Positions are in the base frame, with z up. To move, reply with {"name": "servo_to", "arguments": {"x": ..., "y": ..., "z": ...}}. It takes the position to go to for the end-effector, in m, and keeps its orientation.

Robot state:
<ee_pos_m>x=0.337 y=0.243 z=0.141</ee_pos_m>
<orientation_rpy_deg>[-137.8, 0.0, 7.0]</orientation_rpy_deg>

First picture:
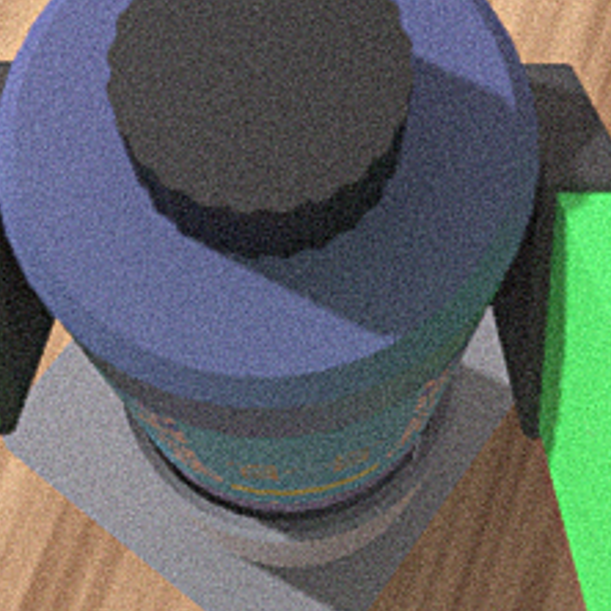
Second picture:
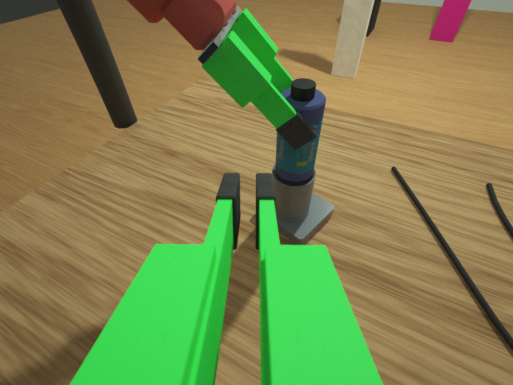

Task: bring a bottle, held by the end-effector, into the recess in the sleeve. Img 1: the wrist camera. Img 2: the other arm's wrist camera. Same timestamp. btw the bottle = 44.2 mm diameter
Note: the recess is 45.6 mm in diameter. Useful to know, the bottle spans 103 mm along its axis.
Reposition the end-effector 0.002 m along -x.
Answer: {"name": "servo_to", "arguments": {"x": 0.335, "y": 0.243, "z": 0.141}}
